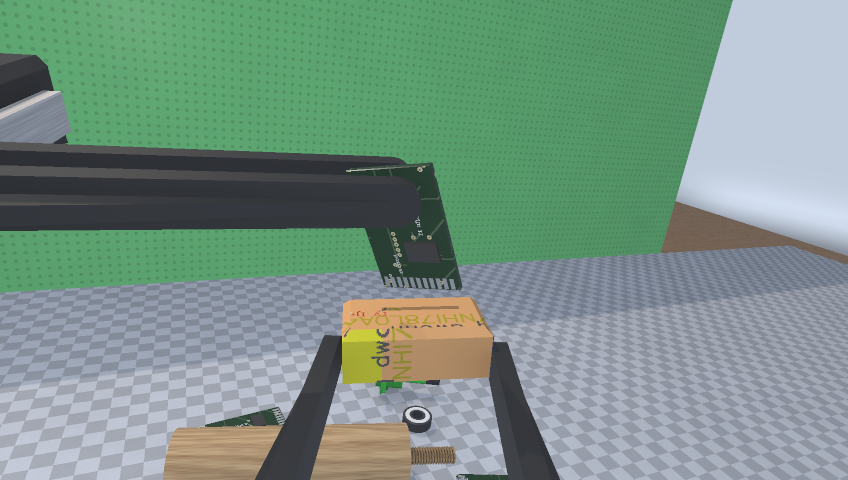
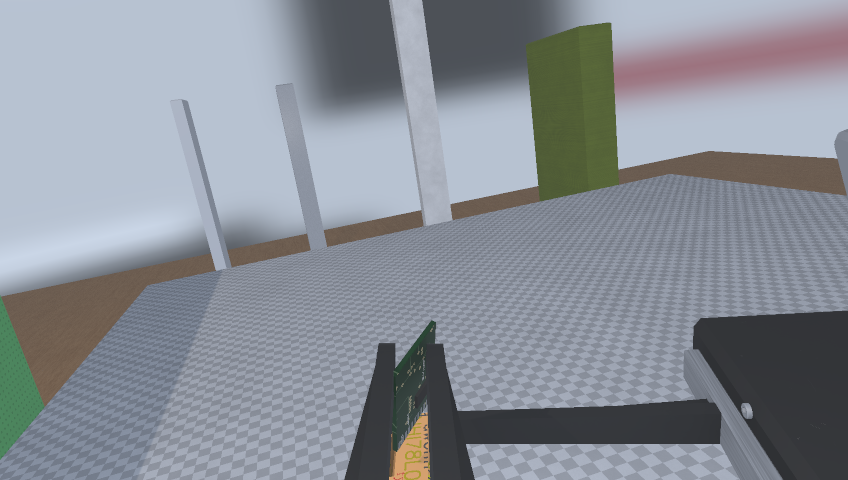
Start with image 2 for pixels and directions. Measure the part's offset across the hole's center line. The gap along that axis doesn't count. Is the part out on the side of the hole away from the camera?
No
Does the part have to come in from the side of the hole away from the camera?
No
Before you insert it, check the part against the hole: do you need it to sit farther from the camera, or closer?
Farther
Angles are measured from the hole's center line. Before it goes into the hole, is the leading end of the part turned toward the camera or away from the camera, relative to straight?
away
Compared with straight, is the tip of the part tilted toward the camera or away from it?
The tip is tilted 18° away from the camera.
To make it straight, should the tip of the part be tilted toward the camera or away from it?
The tip should be tilted 18° toward the camera.
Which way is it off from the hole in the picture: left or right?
Right
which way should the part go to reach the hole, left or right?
left
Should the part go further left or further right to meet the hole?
left
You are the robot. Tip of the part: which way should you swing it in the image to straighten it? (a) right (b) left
a
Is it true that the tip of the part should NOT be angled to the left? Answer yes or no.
yes
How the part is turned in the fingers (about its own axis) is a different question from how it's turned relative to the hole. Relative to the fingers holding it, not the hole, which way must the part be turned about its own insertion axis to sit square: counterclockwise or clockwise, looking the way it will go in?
Counterclockwise
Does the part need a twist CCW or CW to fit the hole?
It needs a 30° twist CCW.
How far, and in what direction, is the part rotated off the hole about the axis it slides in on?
30 degrees clockwise
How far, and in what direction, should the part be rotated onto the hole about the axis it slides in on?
30 degrees counterclockwise
